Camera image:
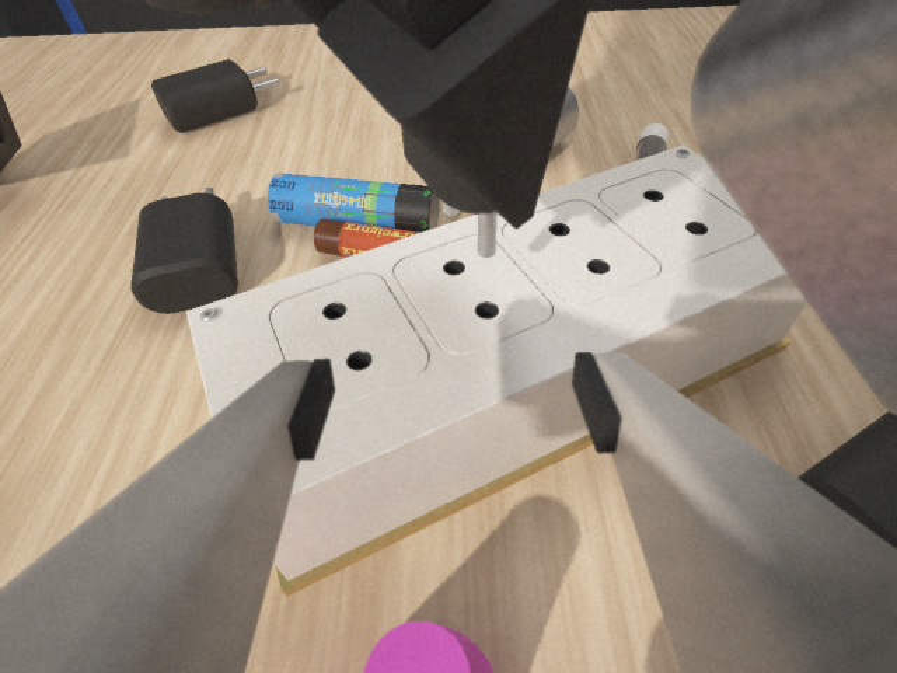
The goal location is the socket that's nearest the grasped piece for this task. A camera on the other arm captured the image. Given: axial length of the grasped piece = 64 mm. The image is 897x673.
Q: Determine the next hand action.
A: Move the grasped piece 2.4 mm to the near side. Then push it straight in.
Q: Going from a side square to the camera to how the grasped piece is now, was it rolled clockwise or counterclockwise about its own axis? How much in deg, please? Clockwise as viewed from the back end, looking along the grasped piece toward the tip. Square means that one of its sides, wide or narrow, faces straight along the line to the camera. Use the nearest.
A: Counterclockwise, 27°
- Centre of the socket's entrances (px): [469, 288]
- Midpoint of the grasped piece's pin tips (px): [468, 231]
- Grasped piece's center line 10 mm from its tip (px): [467, 197]
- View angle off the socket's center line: 46°
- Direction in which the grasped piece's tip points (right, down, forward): [0.04, 0.65, 0.76]
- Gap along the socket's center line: 17.2 mm
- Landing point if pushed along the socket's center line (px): [468, 282]
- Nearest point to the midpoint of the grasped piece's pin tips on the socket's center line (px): [469, 237]
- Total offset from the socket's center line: 2.4 mm
